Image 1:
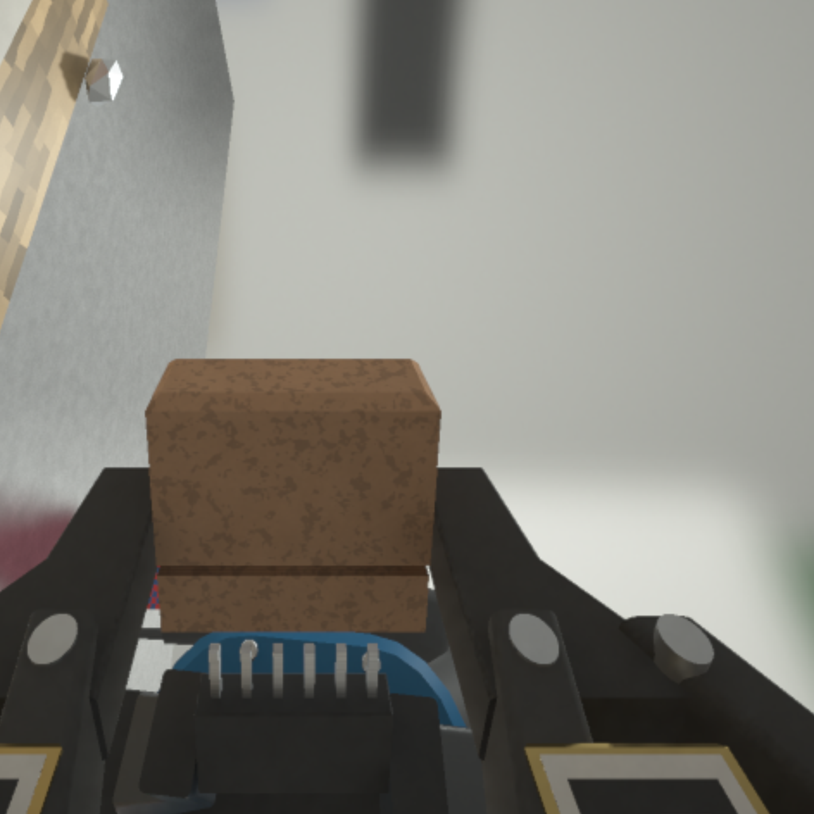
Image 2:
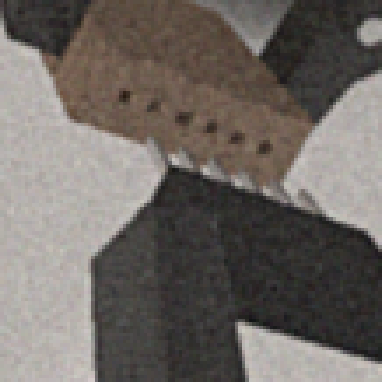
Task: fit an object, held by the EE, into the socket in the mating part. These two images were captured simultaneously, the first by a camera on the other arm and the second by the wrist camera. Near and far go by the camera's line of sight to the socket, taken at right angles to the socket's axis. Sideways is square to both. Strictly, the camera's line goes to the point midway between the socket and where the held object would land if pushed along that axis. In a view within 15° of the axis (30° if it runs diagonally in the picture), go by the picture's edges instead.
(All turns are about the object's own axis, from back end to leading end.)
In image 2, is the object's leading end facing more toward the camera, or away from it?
Away
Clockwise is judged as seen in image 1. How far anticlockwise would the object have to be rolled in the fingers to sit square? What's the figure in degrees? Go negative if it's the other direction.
-6
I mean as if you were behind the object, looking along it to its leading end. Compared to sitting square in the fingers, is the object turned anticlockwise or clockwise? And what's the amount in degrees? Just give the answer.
6 deg clockwise
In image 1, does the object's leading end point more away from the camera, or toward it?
Toward
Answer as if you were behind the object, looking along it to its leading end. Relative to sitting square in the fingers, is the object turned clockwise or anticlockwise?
Clockwise
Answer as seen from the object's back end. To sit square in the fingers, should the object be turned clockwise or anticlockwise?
Anticlockwise
